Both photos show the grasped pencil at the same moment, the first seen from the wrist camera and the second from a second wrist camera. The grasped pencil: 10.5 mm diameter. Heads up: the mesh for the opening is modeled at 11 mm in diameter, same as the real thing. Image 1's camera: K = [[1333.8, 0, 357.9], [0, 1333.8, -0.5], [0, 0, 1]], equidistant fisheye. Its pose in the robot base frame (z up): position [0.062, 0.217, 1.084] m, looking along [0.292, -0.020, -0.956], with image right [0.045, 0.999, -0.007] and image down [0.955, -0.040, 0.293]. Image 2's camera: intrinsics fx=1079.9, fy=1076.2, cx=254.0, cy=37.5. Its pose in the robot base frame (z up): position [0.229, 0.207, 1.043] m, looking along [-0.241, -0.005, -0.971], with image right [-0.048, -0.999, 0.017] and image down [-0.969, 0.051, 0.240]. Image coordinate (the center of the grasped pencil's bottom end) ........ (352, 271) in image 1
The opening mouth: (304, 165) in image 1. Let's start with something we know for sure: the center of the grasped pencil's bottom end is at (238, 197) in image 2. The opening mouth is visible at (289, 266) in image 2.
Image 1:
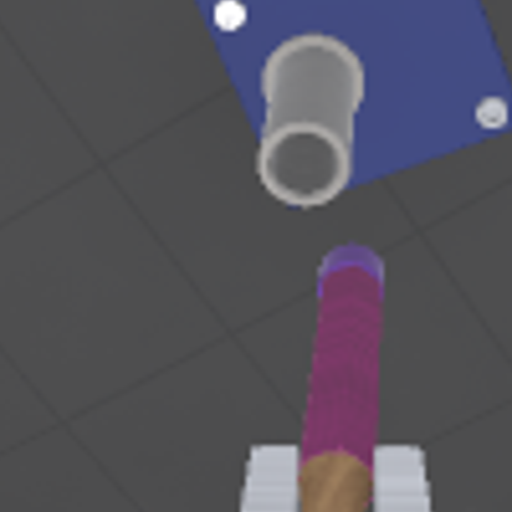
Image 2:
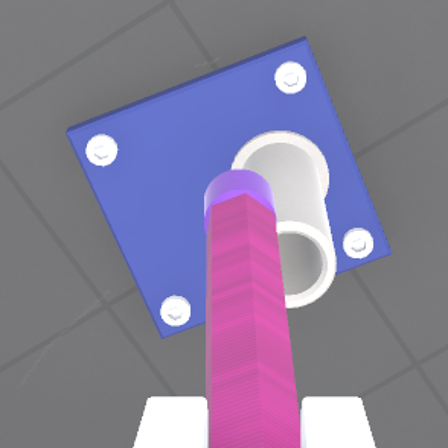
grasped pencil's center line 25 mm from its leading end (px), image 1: (347, 340)
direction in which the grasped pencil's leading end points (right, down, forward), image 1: [0.03, -0.22, 0.98]
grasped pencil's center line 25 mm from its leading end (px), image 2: (243, 286)
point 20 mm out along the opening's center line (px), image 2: (295, 328)
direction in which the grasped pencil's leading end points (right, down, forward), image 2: [-0.04, -0.31, 0.95]
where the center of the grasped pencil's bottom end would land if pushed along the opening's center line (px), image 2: (238, 177)
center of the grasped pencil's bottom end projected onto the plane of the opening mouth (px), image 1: (353, 247)
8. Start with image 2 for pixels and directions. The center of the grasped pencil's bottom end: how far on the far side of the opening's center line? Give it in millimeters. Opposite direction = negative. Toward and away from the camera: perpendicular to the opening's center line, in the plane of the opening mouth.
-16
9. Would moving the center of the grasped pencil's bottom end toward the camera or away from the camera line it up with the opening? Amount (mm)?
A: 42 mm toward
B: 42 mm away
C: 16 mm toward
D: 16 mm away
D
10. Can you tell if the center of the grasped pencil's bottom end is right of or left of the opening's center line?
left
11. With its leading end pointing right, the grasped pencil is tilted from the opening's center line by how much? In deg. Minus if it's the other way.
-1
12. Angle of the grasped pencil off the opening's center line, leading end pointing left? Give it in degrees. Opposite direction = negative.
1
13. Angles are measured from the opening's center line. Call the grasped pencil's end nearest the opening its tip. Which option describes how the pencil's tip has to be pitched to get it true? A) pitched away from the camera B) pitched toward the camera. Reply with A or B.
A
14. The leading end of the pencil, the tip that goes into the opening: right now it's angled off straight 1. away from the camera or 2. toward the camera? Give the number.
2
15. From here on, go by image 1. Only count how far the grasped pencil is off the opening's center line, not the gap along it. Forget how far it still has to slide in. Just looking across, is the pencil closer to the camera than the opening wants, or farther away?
farther away
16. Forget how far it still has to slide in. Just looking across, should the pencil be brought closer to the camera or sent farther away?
closer
